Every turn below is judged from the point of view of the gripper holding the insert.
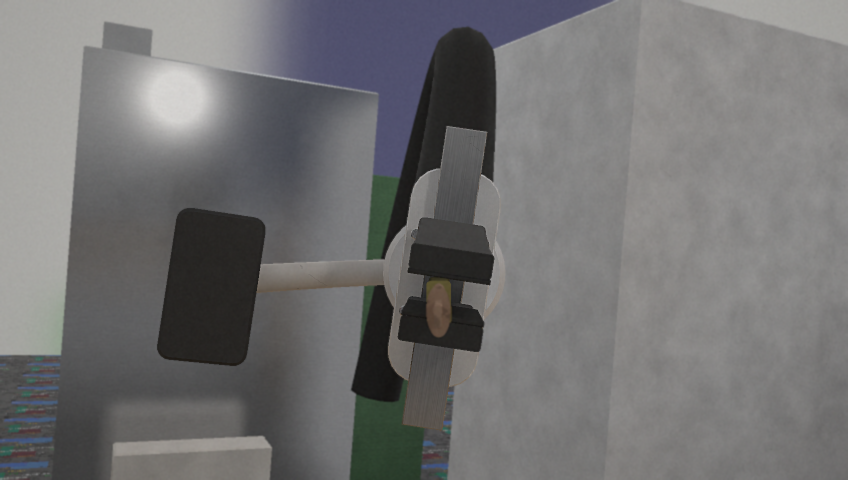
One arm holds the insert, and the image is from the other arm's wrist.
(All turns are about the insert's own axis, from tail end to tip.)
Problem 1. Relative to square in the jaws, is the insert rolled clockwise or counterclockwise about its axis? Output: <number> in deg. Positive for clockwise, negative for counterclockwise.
9.7
